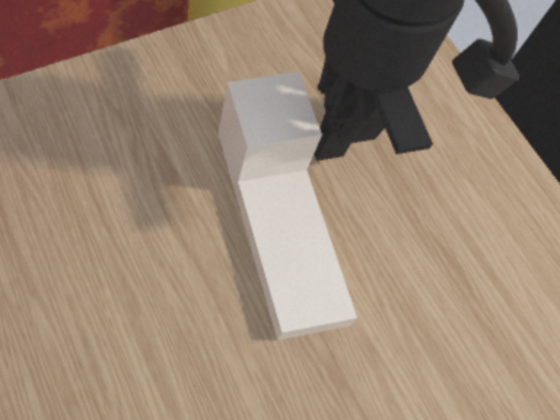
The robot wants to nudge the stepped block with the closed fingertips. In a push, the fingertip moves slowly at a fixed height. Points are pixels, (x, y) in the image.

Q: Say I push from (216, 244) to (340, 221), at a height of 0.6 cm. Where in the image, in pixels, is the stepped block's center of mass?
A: (275, 176)

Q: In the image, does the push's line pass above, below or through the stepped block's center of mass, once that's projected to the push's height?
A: Below it

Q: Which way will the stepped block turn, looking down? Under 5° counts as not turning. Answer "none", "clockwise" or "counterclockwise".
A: counterclockwise
